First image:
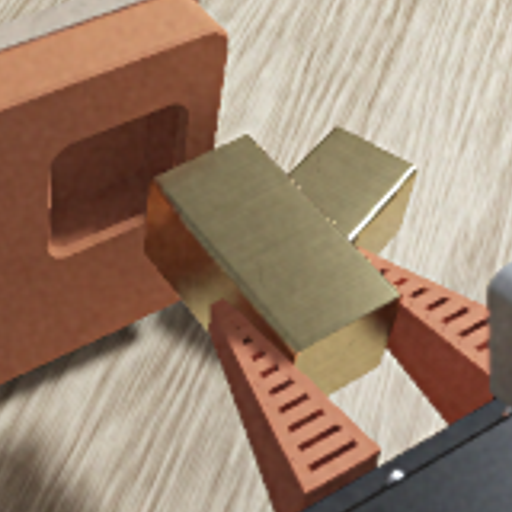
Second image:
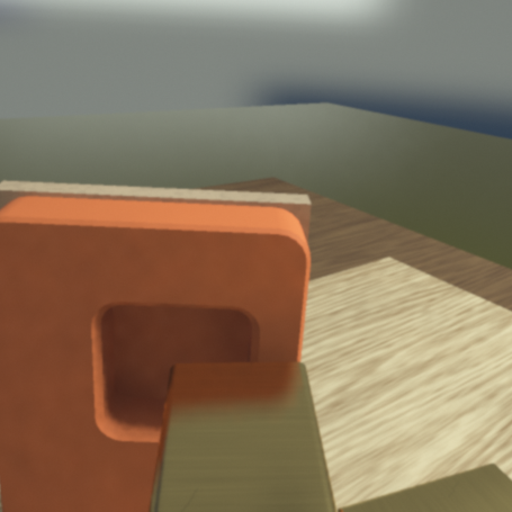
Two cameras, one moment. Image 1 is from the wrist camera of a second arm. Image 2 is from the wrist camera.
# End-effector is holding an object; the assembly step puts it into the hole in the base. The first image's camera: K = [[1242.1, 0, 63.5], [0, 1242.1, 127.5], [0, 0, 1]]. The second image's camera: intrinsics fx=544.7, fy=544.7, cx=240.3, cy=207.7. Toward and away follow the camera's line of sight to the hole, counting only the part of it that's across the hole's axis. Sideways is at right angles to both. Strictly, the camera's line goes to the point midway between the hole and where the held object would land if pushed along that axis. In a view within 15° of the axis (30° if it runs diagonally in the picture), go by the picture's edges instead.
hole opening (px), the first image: (117, 182)
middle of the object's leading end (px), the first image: (195, 194)
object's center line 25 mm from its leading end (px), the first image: (250, 257)
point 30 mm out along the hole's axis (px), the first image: (178, 254)
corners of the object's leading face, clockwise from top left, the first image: (148, 179), (250, 131), (238, 208), (143, 255)
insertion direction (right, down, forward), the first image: [-0.50, -0.60, 0.62]
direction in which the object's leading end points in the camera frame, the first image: [-0.52, -0.63, 0.58]
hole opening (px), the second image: (175, 376)
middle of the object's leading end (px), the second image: (238, 416)
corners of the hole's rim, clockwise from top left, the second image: (98, 307), (253, 313), (245, 439), (102, 434)
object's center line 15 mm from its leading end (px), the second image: (239, 464)
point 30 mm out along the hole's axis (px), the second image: (161, 459)
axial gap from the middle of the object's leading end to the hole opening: 13.3 mm
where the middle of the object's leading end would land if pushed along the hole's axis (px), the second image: (238, 383)
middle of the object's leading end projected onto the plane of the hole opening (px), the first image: (169, 165)
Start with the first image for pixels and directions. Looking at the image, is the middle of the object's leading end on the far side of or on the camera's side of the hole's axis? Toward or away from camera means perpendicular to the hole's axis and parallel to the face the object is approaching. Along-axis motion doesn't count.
far side
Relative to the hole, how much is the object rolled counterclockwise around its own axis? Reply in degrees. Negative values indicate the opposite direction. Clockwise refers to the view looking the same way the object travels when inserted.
3
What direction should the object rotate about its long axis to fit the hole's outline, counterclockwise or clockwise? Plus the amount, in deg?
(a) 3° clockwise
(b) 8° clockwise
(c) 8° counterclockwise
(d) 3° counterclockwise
a
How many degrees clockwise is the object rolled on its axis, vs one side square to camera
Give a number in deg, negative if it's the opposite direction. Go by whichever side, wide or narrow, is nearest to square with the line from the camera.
29
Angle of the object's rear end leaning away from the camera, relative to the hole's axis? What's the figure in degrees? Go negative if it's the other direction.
3
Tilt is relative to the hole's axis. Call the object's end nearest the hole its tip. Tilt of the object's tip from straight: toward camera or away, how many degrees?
Toward, 3°
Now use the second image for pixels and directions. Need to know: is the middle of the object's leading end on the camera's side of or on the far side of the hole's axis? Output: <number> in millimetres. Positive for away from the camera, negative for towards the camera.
0.9
